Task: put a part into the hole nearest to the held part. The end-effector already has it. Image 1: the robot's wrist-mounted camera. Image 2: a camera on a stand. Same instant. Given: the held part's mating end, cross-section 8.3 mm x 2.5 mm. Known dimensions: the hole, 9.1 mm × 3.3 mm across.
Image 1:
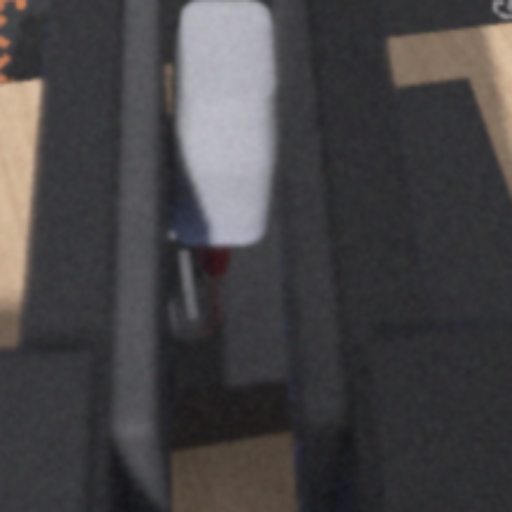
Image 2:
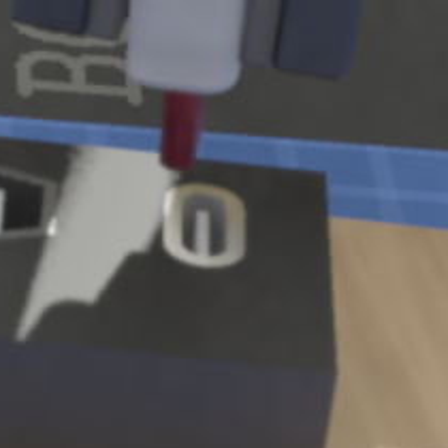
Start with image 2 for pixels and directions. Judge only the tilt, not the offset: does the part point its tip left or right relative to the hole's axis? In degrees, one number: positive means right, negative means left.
3.1

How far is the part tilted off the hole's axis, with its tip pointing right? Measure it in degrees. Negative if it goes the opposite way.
3.1

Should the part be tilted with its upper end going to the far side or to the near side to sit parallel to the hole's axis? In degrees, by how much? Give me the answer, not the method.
far side, 1.0 degrees

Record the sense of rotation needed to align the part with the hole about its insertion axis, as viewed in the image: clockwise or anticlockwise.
anticlockwise

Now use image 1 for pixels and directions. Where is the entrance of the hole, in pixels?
(188, 279)

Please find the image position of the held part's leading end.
(213, 235)

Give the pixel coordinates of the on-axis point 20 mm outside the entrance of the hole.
(180, 148)

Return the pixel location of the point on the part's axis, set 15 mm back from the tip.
(221, 127)

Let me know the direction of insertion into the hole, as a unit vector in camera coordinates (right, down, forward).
[-0.04, 0.67, 0.74]

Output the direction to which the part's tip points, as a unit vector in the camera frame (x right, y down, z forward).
[-0.09, 0.68, 0.72]

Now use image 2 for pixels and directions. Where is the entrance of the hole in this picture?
(204, 225)

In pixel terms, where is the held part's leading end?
(181, 144)

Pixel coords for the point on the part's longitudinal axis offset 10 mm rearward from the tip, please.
(190, 15)

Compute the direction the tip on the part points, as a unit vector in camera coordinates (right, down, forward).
[-0.08, 0.82, 0.57]

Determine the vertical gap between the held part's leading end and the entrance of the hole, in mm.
6.3 mm

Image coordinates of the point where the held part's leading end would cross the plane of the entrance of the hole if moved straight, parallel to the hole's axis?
(170, 223)

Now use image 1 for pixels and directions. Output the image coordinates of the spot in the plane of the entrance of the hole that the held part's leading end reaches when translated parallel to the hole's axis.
(214, 272)

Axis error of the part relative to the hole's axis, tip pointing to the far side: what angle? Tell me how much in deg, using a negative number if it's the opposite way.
-1.1
